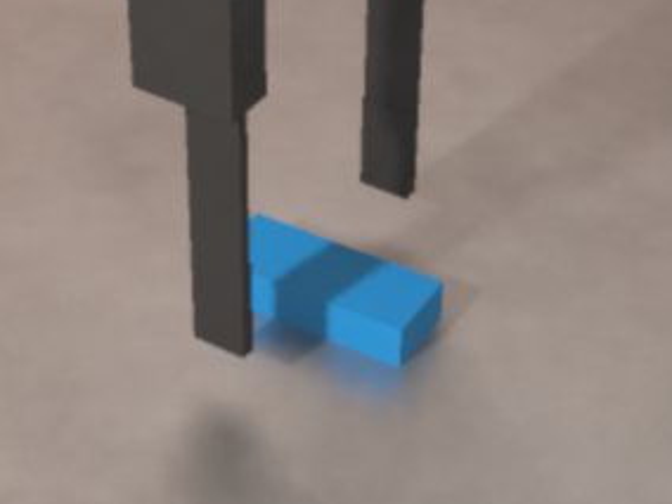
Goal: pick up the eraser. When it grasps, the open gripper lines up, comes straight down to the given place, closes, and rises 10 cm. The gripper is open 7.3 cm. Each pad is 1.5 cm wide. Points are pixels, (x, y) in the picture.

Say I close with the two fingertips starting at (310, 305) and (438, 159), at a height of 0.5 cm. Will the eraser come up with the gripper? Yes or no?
No
